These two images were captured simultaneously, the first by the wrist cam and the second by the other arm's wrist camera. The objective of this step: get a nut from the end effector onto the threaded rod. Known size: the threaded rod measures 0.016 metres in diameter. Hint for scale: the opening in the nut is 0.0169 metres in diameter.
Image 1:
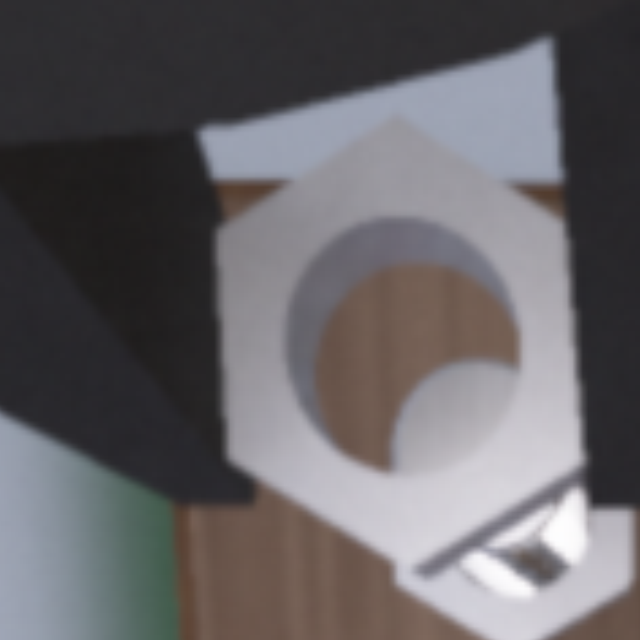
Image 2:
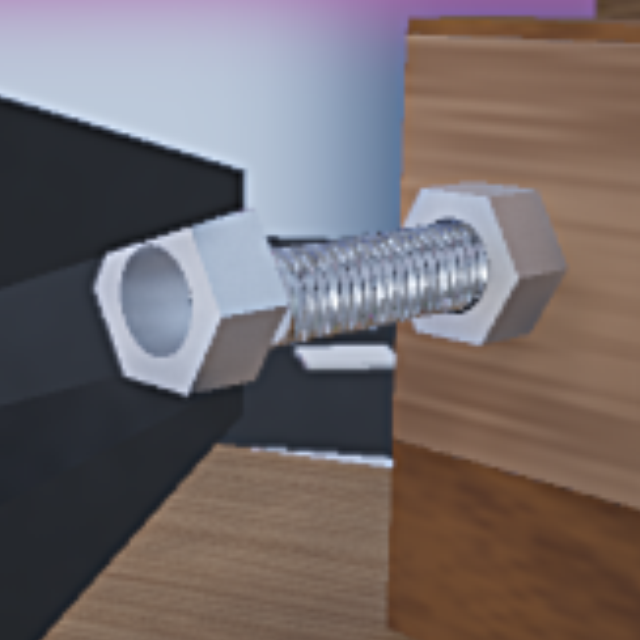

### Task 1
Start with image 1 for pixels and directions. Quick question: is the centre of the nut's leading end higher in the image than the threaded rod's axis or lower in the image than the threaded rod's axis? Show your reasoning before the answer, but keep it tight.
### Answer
Leading end at (423, 381), threaded rod at (482, 457)
Gap along the axis ≈ 11.3 mm
Pushed straight on, it lands at (436, 404)
Its miss has a component of 52.1 px toward the top of the picture
Scale that way ≈ 12.79 px/mm
Offset = 52.1 / 12.79 = 4.1 mm
Answer: higher

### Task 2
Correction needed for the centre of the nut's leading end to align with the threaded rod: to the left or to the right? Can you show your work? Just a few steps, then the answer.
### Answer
Leading end at (423, 381), threaded rod at (482, 457)
Gap along the axis ≈ 11.3 mm
Pushed straight on, it lands at (436, 404)
Its miss has a component of 44.5 px to the left
Scale that way ≈ 11.82 px/mm
Offset = 44.5 / 11.82 = 3.8 mm
Answer: right
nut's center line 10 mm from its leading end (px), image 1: (408, 358)
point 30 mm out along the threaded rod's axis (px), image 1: (451, 399)
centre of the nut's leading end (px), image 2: (224, 289)
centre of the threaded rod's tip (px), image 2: (260, 300)
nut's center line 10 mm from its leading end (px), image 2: (173, 298)
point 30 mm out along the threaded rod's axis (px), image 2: (111, 326)
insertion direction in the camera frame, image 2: [0.79, -0.18, 0.58]
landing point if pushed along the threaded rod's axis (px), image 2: (278, 280)

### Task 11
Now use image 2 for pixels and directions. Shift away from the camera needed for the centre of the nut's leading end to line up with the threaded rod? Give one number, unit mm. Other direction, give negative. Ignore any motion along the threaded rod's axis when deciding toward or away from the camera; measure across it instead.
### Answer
4.9

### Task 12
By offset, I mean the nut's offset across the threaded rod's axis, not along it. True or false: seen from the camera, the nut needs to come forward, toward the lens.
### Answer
False
